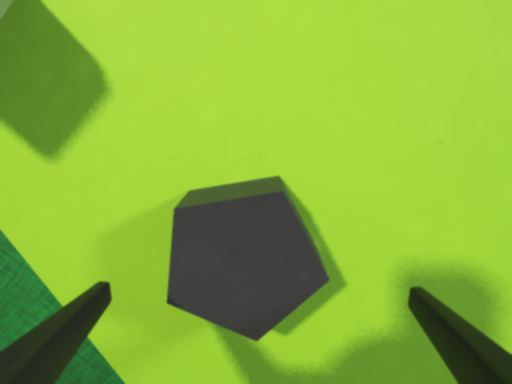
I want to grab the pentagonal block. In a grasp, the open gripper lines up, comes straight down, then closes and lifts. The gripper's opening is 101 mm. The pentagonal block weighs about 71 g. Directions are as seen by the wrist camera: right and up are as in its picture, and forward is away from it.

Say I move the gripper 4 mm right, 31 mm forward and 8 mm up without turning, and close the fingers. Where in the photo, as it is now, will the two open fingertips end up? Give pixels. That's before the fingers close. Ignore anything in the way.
(153, 251) and (383, 254)

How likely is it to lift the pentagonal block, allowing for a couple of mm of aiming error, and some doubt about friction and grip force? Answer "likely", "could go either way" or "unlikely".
likely

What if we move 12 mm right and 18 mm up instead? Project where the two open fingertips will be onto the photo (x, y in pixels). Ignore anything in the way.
(146, 238) and (444, 242)

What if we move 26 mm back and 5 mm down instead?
(63, 344) and (460, 351)

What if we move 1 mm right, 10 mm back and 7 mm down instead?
(98, 324) and (427, 330)

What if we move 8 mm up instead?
(110, 266) and (408, 271)
